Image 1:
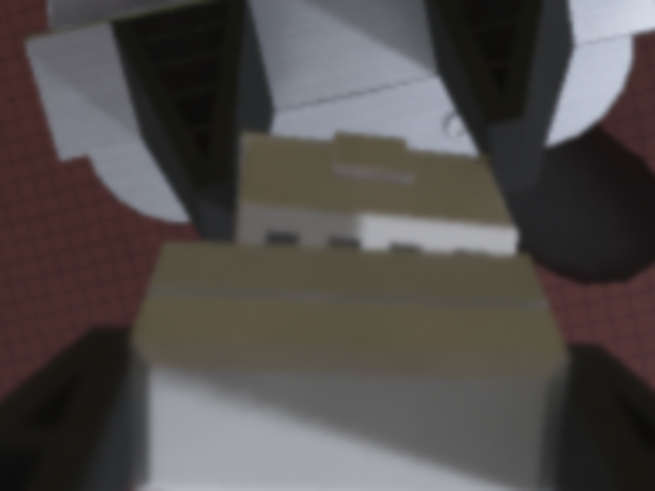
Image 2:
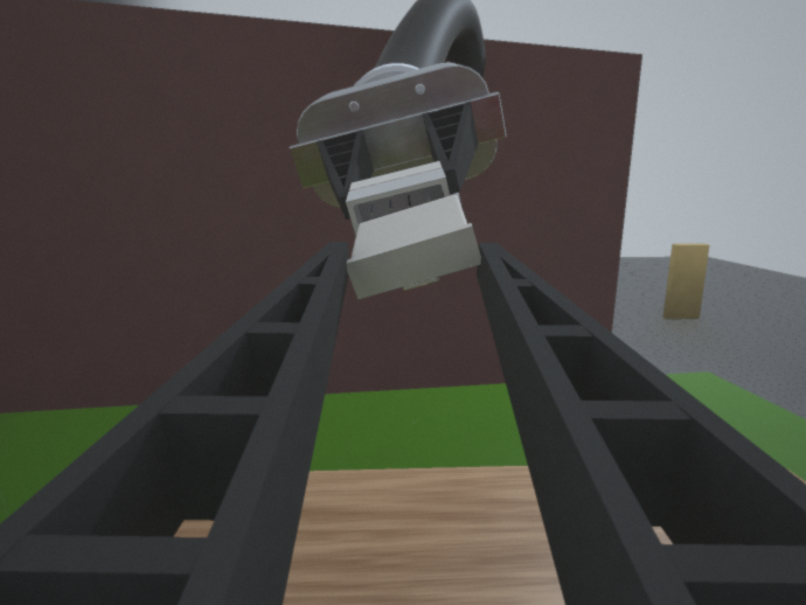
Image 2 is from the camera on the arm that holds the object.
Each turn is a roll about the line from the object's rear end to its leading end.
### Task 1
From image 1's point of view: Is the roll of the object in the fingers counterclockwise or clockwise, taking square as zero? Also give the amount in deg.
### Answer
Clockwise, 18 deg
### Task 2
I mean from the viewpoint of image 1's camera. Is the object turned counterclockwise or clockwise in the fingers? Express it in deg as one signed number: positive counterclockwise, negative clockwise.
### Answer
-18
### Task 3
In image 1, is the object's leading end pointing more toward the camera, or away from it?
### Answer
Toward
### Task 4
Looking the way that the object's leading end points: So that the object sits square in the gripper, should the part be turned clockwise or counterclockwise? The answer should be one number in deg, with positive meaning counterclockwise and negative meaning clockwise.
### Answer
-18
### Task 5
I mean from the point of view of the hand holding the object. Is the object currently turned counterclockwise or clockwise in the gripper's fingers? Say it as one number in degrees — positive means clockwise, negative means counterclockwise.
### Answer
-18
